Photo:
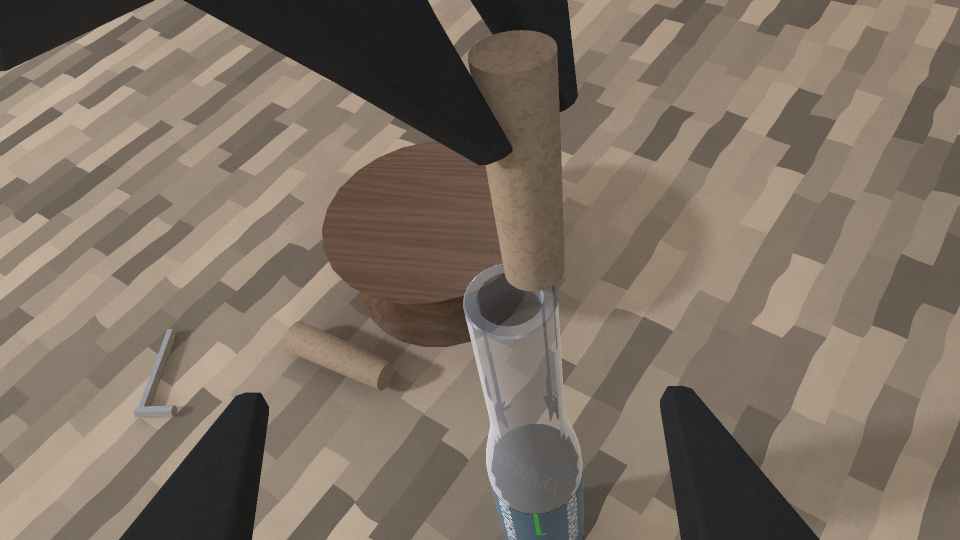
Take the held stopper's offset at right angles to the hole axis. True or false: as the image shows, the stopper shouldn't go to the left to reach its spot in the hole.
False
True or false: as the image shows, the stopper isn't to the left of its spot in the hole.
True
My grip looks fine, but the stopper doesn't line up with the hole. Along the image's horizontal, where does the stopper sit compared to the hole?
To the right of it.
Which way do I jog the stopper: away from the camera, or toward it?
toward
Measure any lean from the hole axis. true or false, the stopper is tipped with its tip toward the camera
true
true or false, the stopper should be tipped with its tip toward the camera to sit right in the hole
false
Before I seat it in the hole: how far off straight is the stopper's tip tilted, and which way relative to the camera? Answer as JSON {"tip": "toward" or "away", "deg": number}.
{"tip": "toward", "deg": 8}
